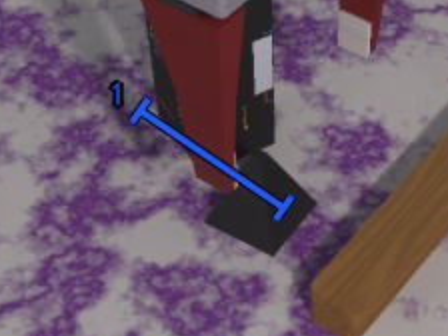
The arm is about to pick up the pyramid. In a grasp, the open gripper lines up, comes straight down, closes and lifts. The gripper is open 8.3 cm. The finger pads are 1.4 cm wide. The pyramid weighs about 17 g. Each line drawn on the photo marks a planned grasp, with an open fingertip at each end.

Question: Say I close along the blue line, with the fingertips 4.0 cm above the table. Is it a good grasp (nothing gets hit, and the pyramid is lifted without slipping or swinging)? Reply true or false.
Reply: false
